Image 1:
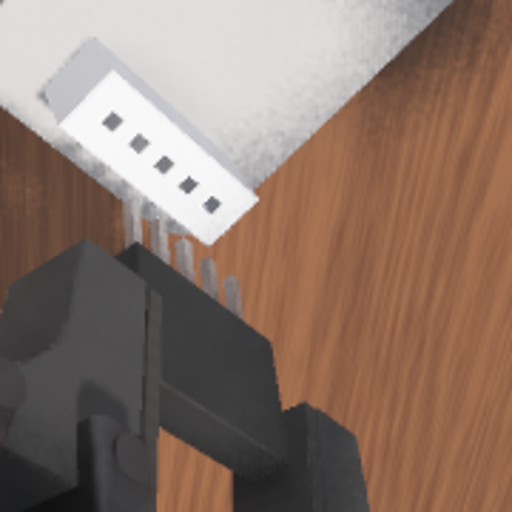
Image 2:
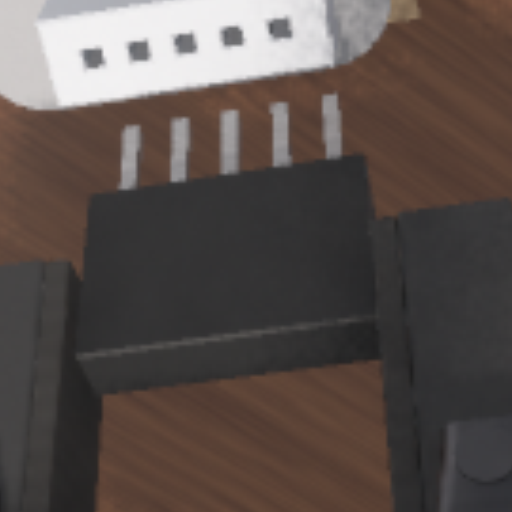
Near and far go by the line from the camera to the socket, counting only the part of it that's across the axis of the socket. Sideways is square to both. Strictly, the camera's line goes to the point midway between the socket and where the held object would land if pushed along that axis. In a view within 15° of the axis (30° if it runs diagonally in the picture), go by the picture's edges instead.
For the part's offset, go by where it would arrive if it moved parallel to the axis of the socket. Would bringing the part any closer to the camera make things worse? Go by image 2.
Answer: No
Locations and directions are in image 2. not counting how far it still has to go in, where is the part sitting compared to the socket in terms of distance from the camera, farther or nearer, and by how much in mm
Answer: farther, 2.3 mm
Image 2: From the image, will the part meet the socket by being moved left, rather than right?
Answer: Yes
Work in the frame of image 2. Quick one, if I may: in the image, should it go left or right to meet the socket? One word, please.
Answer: left
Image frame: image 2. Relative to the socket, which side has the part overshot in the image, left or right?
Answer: Right
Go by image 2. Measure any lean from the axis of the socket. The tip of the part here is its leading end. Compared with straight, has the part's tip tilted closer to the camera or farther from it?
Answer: Closer to the camera.
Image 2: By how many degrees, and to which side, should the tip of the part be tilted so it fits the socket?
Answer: 7° to the right
